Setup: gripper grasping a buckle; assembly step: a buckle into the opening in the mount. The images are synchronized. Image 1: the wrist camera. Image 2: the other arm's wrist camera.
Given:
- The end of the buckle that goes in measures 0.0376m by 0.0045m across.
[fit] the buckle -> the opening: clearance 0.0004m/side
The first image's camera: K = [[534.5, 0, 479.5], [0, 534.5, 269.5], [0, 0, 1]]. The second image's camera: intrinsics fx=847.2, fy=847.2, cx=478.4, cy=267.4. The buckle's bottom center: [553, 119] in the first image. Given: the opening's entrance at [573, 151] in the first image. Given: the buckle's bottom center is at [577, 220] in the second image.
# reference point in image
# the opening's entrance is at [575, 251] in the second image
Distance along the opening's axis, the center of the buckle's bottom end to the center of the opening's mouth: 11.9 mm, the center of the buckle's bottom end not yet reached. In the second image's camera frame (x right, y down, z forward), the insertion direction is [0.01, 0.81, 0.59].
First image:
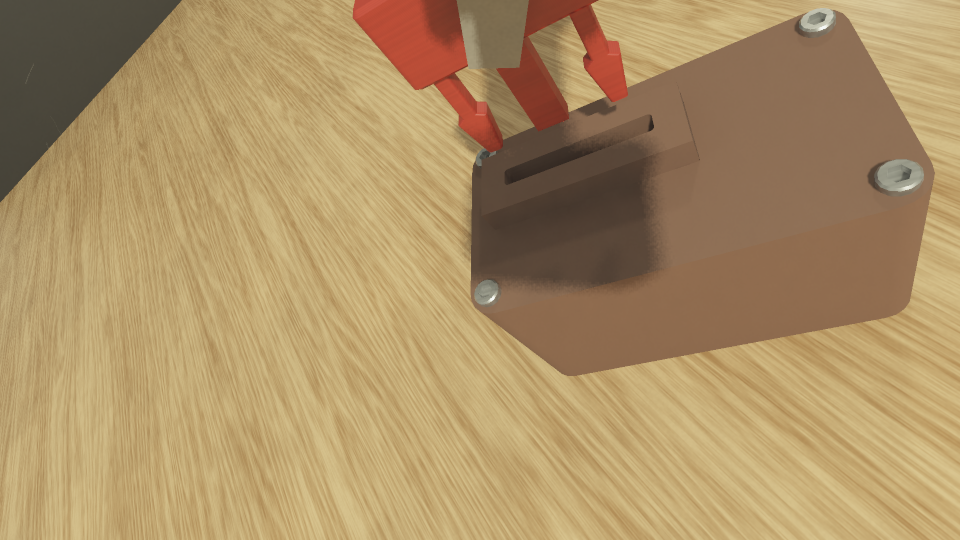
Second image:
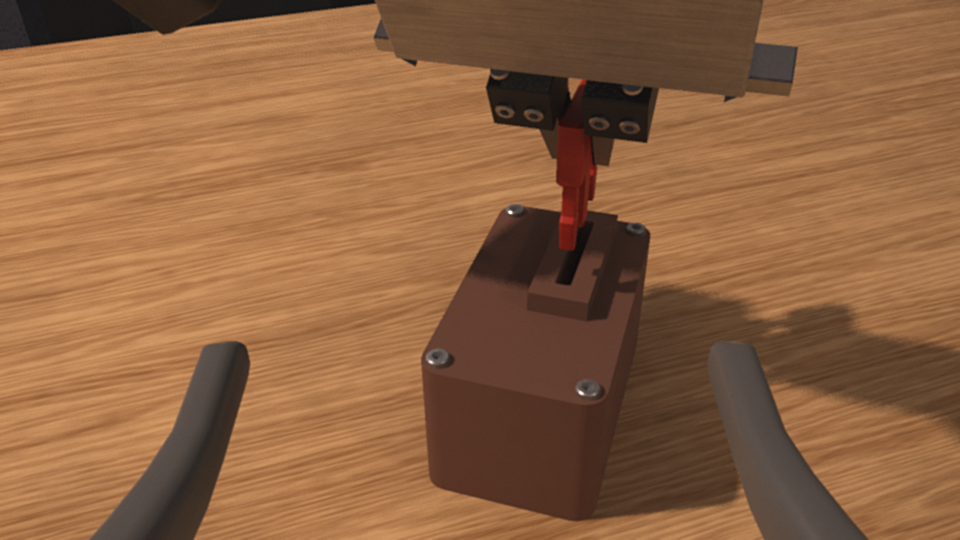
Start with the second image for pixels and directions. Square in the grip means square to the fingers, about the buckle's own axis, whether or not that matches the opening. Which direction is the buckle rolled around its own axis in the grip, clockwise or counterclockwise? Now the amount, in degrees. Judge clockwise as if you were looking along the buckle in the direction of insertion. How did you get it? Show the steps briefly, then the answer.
Across its bottom, its midline runs from [570, 219] to [584, 222]
Square in the fingers, that would run from [570, 219] to [584, 222]
So it's rolled about 0°
=> 0°
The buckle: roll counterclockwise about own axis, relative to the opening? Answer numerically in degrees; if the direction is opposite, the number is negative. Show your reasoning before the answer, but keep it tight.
Across its bottom, its midline runs from [570, 219] to [584, 222]
Matched to the opening, that would run from [570, 219] to [584, 222]
So it's rolled about 0°
=> 0
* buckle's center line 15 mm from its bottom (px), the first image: [523, 71]
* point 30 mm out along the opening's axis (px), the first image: [517, 60]
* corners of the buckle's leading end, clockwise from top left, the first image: [489, 139], [625, 81], [628, 96], [489, 153]
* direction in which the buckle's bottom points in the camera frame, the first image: [0.51, 0.45, 0.73]
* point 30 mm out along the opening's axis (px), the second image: [580, 171]
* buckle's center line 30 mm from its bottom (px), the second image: [583, 137]
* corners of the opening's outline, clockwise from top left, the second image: [579, 219], [594, 222], [570, 286], [554, 283]
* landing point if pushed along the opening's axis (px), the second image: [575, 251]
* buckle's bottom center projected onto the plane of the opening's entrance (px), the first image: [573, 151]
